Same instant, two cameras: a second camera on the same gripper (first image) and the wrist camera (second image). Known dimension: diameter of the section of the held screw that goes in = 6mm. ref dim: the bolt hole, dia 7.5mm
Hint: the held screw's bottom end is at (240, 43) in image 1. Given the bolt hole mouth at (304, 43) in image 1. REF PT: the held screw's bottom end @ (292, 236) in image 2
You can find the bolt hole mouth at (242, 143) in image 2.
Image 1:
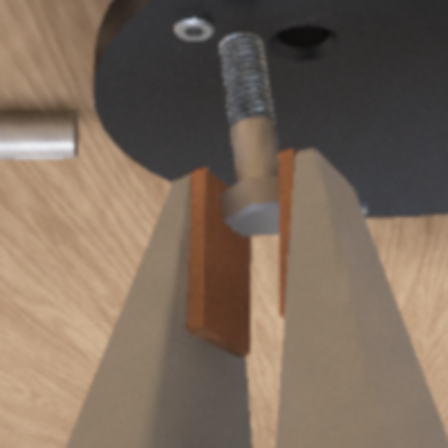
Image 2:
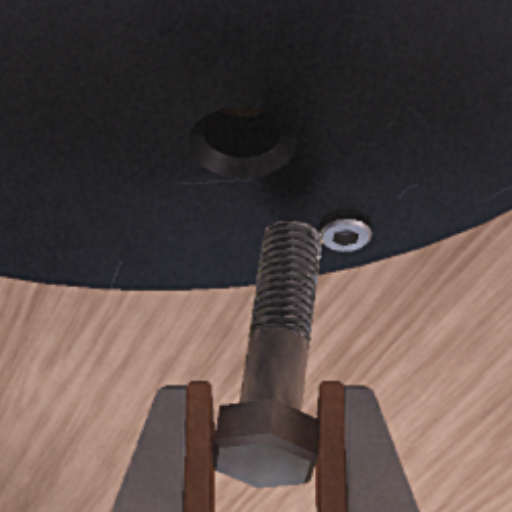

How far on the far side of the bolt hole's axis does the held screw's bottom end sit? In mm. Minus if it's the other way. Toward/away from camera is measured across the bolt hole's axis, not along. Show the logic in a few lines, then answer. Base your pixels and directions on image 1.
Image 1: tip at (240, 43), bolt hole at (304, 43)
Image 2: tip at (292, 236), bolt hole at (242, 143)
Let g be the gap along the axis, d the offset away from image 1's camera, and s the offset to the right in image 1
s ≈ -8.6 mm
In image 1 it looks -0.5 mm out along the axis: 0.87 g + 0.49 d + 0.02 s = -0.5
In image 2 it looks 9.0 mm out along the axis: 0.76 g - 0.59 d - 0.26 s = 9.0
Solving: g = 3.5 mm, d = -6.9 mm
=> -6.9
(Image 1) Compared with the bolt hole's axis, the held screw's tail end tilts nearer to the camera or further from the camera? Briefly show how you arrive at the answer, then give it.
Tip at (240, 43)
20 mm back along its center line: (260, 179)
If it were straight, that would be at (244, 184)
The difference has a component of 2.8 px nearer to the camera
At about 2.94 px/mm, that's 2.8 / 2.94 = 1.0 mm
Its tail end leans asin(1.0 / 20) = 3° that way, so its tip points further from the camera
=> Nearer
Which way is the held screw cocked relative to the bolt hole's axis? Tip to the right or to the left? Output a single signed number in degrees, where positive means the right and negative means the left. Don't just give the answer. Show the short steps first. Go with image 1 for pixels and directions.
Tip at (240, 43)
20 mm back along its center line: (260, 179)
If it were straight, that would be at (244, 184)
The difference has a component of 17.0 px to the right
At about 8.03 px/mm, that's 17.0 / 8.03 = 2.1 mm
Its tail end leans asin(2.1 / 20) = 6° that way, so its tip points to the left
=> -6
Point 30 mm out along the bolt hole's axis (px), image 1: (314, 248)
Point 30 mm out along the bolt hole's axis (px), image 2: (239, 422)
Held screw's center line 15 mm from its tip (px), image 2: (276, 364)
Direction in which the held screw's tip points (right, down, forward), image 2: [0.12, -0.86, 0.50]
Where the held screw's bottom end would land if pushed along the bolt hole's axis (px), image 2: (292, 208)
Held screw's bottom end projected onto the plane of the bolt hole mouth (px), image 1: (240, 20)
